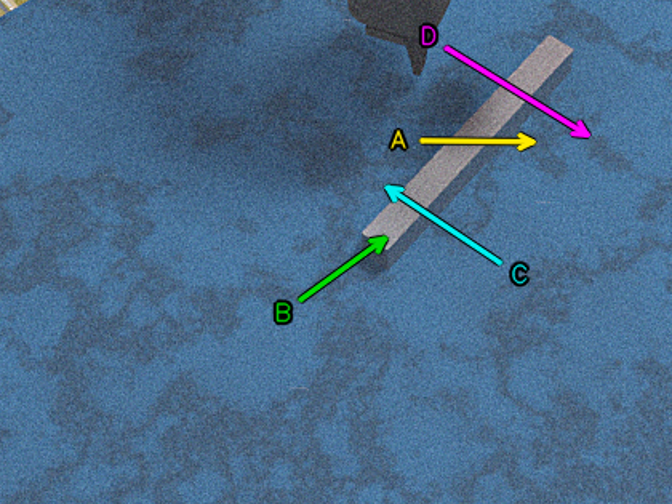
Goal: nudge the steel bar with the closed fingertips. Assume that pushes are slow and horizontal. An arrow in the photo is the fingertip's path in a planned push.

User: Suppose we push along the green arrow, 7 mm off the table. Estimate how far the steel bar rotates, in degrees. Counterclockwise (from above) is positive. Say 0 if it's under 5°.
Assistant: 0
